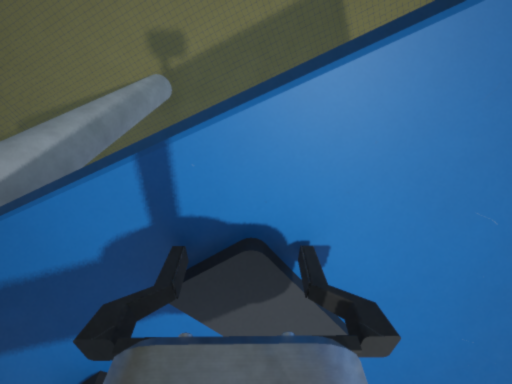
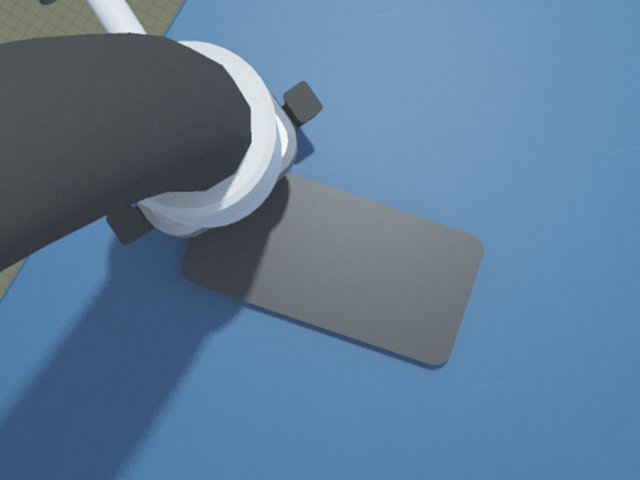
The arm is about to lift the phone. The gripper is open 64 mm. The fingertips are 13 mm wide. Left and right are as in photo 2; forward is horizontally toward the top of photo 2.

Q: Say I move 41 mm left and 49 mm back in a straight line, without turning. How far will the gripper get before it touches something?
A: About 10 mm
